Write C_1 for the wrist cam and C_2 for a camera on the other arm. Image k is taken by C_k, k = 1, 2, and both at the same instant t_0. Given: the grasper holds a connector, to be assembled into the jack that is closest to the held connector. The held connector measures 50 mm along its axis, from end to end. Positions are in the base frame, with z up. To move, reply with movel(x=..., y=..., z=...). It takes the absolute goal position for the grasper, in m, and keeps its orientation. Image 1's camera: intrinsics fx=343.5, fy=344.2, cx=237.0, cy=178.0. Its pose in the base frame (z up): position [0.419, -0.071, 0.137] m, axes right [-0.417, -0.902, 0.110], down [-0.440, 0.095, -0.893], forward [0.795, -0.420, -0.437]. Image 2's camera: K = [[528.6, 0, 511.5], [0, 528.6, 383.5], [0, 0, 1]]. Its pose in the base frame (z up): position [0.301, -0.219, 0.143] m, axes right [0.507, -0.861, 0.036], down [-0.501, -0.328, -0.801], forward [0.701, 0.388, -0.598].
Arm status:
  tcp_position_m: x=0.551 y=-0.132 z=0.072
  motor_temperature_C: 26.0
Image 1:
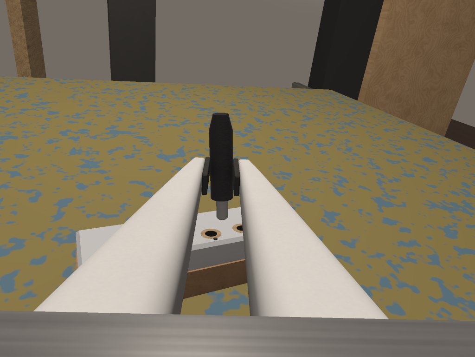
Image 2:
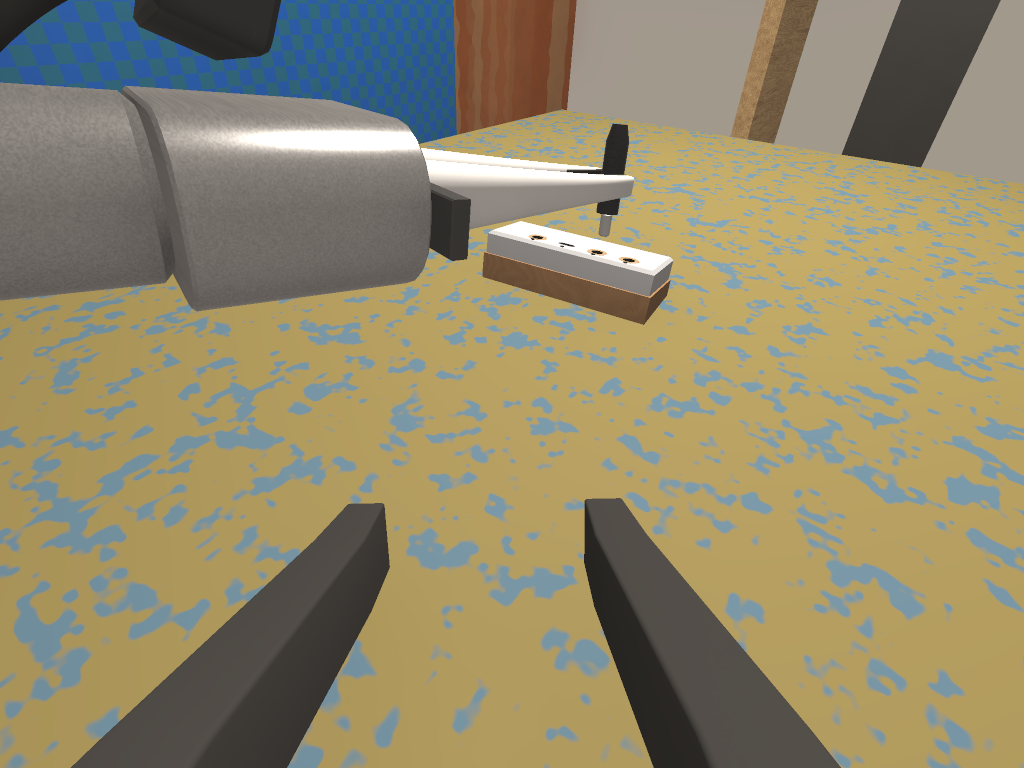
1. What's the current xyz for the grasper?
x=0.551 y=-0.132 z=0.072
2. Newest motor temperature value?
26.0 C
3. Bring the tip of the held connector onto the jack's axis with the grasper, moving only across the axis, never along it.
movel(x=0.556, y=-0.128, z=0.071)
